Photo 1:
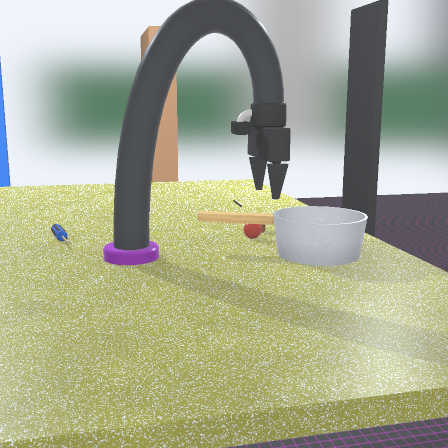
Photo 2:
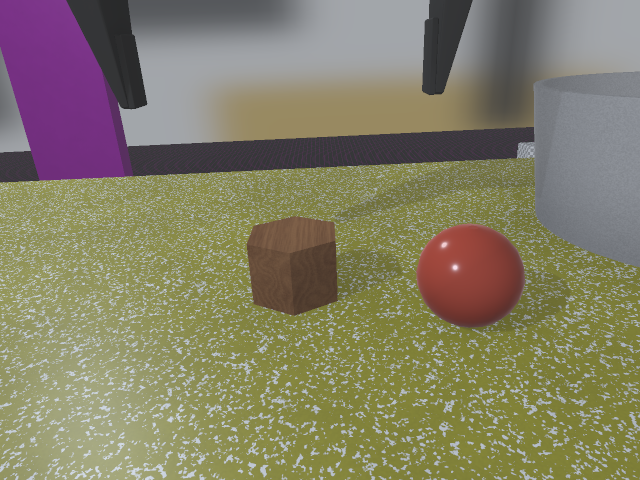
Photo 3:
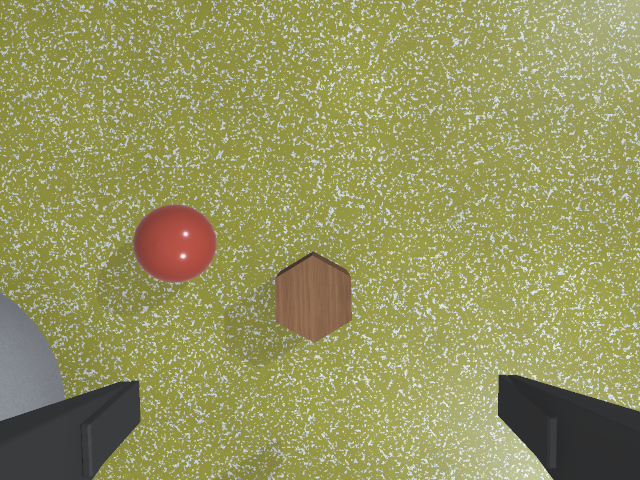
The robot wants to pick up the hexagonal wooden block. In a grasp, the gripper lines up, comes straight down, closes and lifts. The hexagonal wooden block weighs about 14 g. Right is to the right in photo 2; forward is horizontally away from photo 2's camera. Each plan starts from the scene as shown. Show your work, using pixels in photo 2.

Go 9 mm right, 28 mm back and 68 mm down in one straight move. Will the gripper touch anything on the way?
Path of the gripper's tip: [282, 100] to [312, 290]
Height above the table: 72 mm to 4 mm
After 58 mm, a finger hits the ball at [459, 249].
Answer: Yes

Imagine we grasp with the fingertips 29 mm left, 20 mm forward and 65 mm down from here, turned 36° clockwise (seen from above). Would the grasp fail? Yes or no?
Open fingertips: [165, 220] and [326, 266]
Their height above the table: 6 mm
Way in: a finger hits the hexagonal wooden block at [316, 230].
Answer: Yes

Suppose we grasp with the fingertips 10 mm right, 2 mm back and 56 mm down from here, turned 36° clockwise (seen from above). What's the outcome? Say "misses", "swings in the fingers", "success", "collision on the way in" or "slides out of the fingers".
Open fingertips: [227, 215] and [435, 266]
Their height above the table: 15 mm
Way in: a finger hits the ball at [448, 228].
Answer: collision on the way in

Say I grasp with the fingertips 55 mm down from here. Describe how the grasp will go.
Open fingertips: [167, 238] and [419, 228]
Their height above the table: 17 mm
Way in: clear.
The fingers overlap it by 9 mm from their tips.
They only catch its edge, so the first finger pushes it aside.
Answer: A finger catches its edge, and pushes it aside.

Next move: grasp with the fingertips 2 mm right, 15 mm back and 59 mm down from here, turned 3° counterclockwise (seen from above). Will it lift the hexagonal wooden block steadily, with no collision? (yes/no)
Open fingertips: [159, 264] and [428, 247]
Their height above the table: 12 mm
Way in: clear.
The fingers overlap it by 13 mm from their tips.
Width at the pads: 32 mm
Once gripped, the pads press on it head-on.
Weight: about 14 g
Center of mass: [294, 262], 6 mm horizontally from the middle of where it's gripped
The pads can hold that.
Answer: yes
